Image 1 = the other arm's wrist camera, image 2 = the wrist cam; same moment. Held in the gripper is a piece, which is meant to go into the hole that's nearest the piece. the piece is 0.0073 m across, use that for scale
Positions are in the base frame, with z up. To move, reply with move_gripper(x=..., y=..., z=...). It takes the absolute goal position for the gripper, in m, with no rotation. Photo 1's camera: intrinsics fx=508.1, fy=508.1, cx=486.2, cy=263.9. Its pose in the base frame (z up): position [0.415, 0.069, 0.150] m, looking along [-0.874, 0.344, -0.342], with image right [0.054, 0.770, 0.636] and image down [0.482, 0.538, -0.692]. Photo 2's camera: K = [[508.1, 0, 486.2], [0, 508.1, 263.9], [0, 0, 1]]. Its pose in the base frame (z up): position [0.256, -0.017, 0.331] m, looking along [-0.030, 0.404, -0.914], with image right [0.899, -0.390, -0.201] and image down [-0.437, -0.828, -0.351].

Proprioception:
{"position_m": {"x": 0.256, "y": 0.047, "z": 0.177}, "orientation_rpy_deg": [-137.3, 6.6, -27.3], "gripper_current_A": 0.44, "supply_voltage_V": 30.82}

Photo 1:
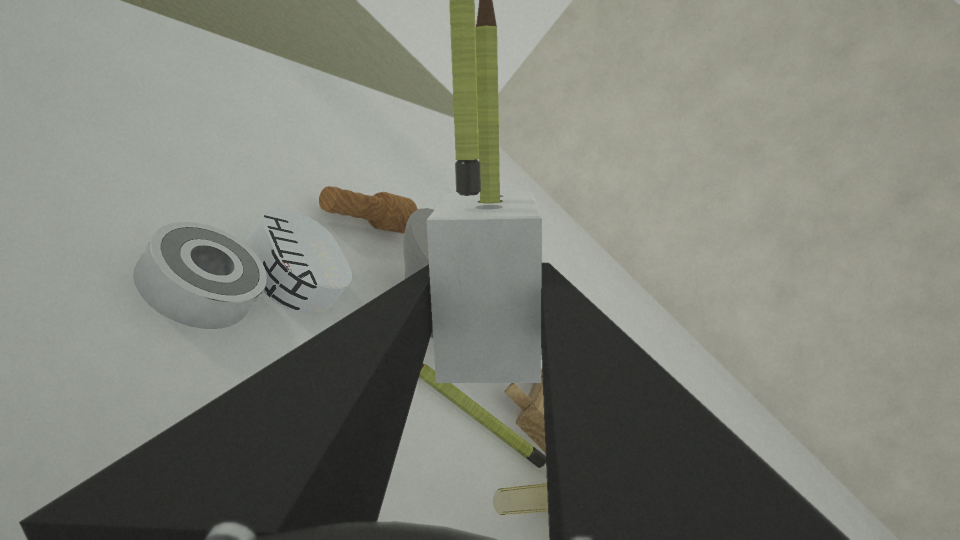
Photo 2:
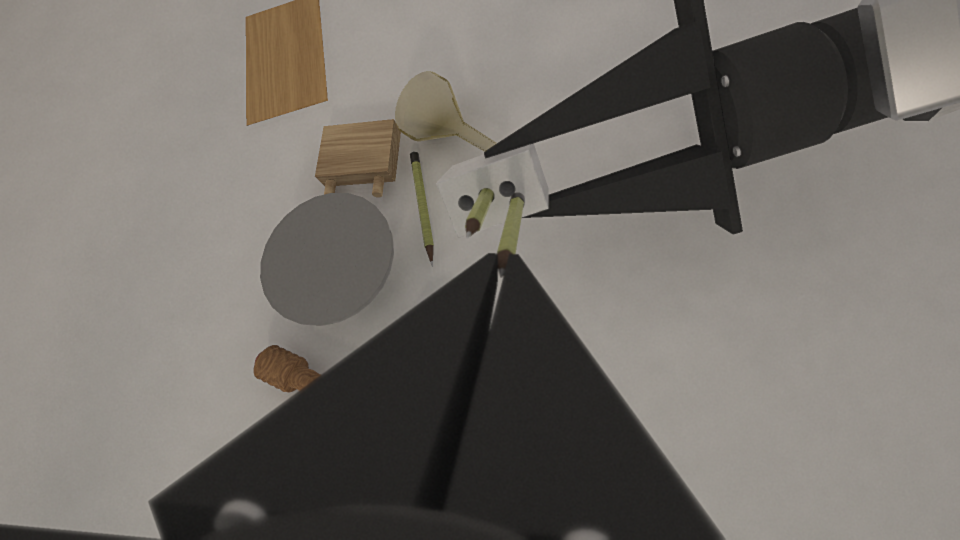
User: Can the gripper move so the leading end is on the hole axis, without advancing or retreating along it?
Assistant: move_gripper(x=0.253, y=0.052, z=0.180)
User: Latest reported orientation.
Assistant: [-137.3, 6.6, -27.3]
